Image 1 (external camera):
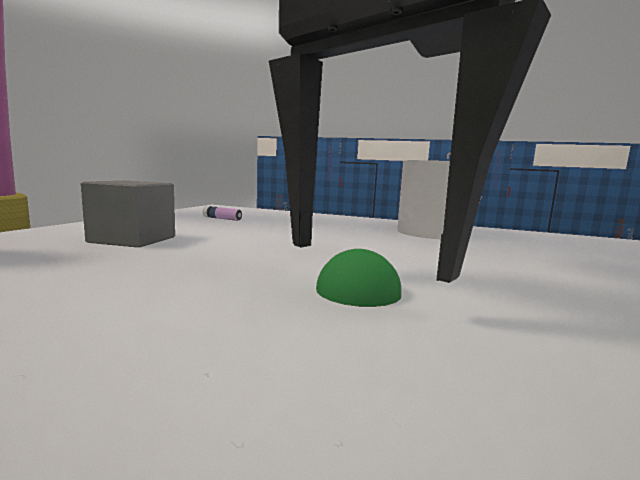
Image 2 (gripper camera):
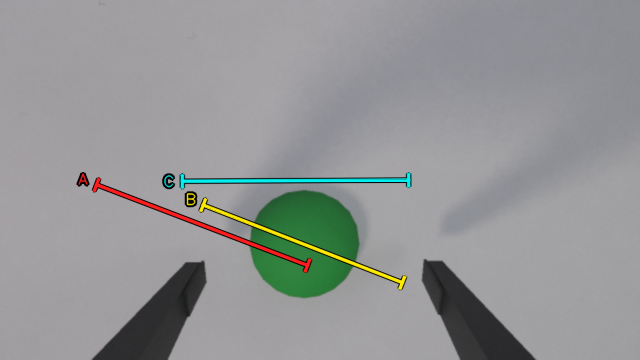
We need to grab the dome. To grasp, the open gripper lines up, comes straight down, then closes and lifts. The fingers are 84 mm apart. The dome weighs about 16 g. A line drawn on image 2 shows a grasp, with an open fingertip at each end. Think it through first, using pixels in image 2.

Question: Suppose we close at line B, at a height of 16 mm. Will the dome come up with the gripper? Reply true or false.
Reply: Open fingertips: (203, 205) and (402, 282)
Way in: clear.
The fingers overlap it by 8 mm from their tips.
They meet a corner or a slope.
That's too steep for friction to hold.
Answer: false
